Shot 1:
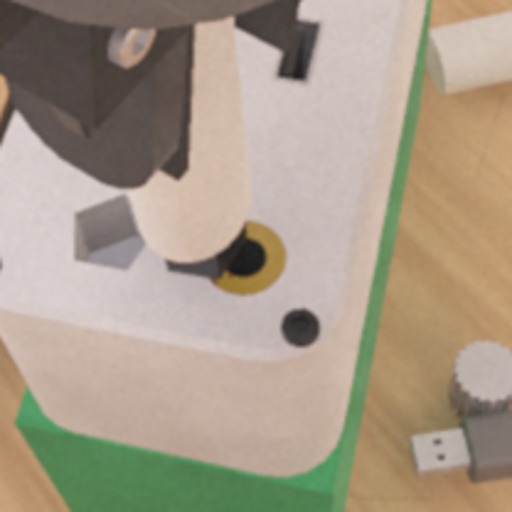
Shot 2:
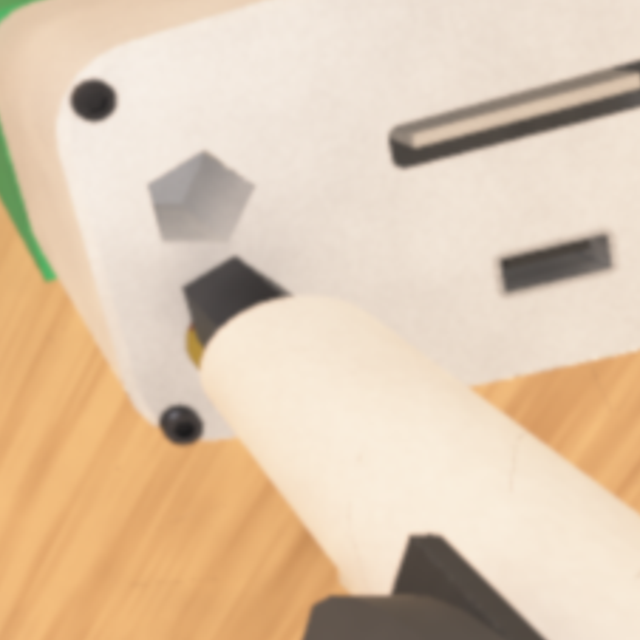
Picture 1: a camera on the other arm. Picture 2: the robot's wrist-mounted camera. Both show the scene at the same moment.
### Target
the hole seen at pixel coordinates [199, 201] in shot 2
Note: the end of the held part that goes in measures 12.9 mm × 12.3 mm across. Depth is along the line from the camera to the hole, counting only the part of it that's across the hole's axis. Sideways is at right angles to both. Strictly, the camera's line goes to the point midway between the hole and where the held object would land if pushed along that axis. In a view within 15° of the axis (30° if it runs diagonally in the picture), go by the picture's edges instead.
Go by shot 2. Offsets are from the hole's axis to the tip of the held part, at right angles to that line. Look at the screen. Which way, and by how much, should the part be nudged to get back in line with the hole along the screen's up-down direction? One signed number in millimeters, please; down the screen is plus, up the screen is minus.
-7 mm

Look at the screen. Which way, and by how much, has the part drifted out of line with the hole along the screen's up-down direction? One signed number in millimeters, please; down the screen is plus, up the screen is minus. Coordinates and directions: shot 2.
+7 mm

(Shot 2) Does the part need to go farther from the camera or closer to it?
Closer to the camera, by 12 mm.
